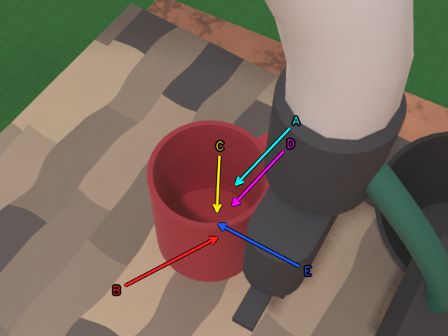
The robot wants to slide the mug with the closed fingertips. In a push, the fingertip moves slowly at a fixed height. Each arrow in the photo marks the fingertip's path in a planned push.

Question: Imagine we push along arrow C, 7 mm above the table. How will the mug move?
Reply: It slides along with almost no turn.

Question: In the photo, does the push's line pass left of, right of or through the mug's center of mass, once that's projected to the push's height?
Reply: Through it

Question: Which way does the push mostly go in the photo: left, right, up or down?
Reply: down
